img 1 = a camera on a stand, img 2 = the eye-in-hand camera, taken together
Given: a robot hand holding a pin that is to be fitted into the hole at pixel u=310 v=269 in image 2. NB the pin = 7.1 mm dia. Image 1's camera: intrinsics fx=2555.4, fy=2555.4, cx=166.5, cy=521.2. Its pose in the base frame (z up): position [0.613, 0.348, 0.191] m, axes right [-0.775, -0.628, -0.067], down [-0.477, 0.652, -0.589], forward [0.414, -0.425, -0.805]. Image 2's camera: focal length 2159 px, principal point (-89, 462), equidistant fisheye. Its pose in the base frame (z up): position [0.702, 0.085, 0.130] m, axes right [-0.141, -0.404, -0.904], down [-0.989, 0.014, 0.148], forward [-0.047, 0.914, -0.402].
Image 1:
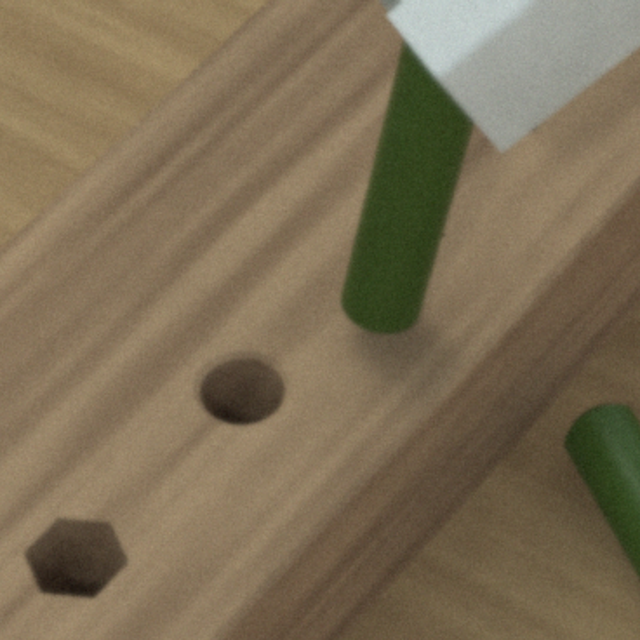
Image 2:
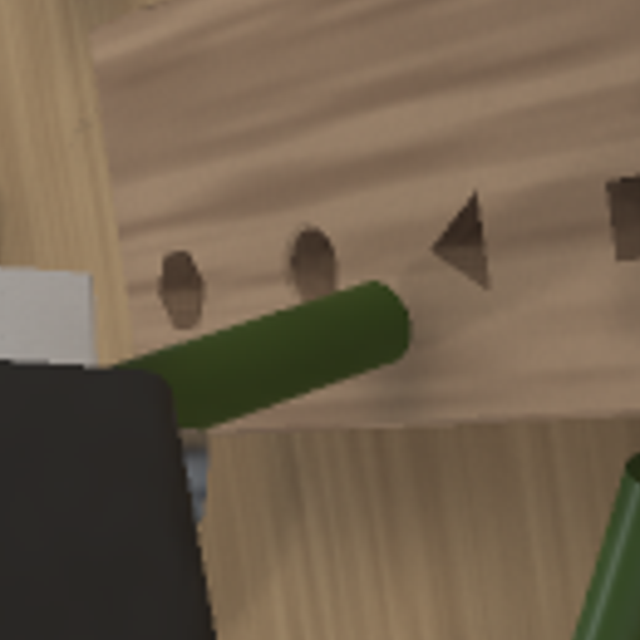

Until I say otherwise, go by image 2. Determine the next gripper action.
Tilt the pin's rear end 8° up in the image and 6° away from the camera, pivoting on its tip. Move the pin 5 mm up in the image and 13 mm away from the camera. Then slide it straight in.
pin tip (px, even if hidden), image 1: (378, 310)
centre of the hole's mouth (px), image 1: (242, 387)
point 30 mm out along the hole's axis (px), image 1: (225, 141)
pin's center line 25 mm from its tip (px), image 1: (433, 103)
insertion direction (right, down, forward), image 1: [0.07, 0.59, 0.80]
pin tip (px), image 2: (388, 319)
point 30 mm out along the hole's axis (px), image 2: (12, 307)
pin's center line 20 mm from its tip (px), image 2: (209, 380)
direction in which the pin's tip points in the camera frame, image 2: [0.83, -0.28, 0.49]
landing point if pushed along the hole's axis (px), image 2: (404, 317)
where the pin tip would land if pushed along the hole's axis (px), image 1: (379, 322)
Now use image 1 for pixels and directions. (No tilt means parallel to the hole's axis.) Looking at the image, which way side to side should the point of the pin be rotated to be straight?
Right
